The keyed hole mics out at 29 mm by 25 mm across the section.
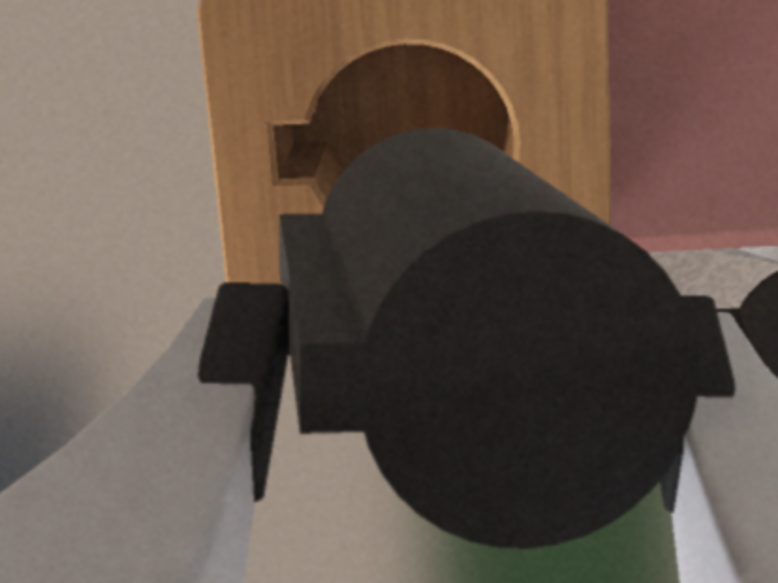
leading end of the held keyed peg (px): (432, 242)
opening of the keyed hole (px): (410, 147)
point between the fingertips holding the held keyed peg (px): (466, 320)
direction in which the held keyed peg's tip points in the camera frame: [-0.16, -0.16, 0.97]
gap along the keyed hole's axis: 22 mm
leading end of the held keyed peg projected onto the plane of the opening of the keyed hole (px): (435, 184)

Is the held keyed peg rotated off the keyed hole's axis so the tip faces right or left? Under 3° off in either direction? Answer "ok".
left

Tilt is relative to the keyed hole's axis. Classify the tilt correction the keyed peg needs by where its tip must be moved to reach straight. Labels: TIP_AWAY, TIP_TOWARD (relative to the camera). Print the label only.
TIP_TOWARD

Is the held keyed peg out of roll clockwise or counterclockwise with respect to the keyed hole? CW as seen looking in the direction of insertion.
clockwise

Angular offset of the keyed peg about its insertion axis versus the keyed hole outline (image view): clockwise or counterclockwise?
clockwise

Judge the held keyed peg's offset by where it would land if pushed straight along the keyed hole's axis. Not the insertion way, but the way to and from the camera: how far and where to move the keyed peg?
4 mm closer to the camera
